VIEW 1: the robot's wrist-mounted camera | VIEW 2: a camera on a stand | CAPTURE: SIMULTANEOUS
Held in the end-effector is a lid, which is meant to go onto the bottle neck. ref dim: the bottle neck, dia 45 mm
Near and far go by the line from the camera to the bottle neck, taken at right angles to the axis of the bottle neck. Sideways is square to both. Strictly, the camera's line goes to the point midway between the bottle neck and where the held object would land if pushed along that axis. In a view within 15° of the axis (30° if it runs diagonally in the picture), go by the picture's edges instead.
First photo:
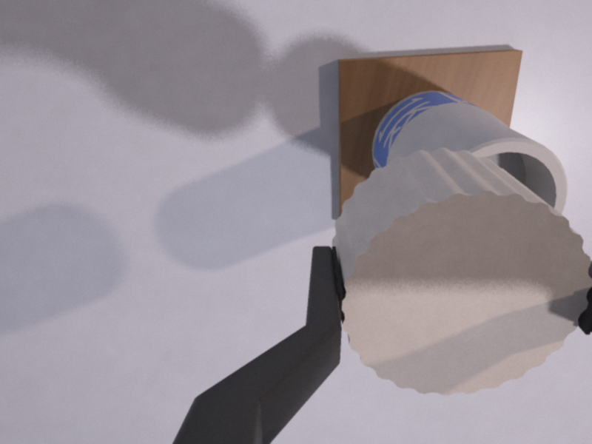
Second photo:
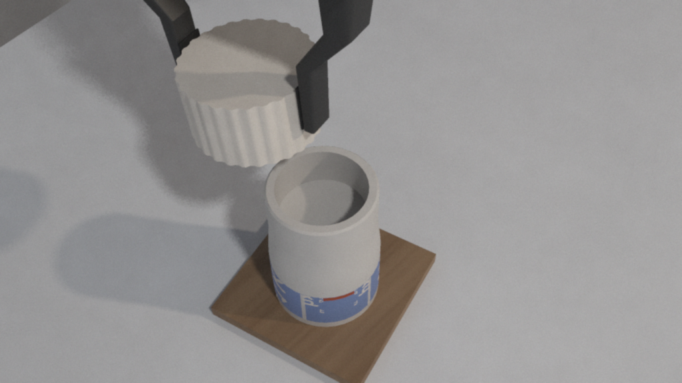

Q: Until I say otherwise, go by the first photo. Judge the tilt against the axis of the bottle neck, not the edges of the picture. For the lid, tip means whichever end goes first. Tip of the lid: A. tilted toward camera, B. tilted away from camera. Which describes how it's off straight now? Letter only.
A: B
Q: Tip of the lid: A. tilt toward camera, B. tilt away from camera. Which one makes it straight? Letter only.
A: A
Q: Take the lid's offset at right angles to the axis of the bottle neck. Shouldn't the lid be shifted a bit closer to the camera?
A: No
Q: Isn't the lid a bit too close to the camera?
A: Yes
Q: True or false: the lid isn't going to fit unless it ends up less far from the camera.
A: False
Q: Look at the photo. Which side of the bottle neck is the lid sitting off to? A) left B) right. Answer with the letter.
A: A
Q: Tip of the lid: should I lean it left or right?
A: Left.
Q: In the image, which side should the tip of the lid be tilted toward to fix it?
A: Left
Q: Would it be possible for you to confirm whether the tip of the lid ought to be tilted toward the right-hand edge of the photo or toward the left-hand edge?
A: It ought to be tilted toward the left-hand edge.
